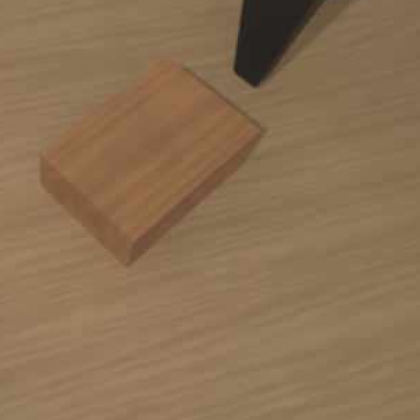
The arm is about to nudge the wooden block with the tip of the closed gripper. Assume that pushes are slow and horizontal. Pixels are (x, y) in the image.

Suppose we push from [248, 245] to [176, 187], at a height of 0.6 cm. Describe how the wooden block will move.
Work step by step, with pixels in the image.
In the image, it goes mostly left.
The center of mass is at [147, 158]. Projected to the push's height, it's at [145, 165].
The push's line passes through the center of mass.
Pushing left, through the center of mass, slides it with almost no turn.
Answer: It slides along with almost no turn.
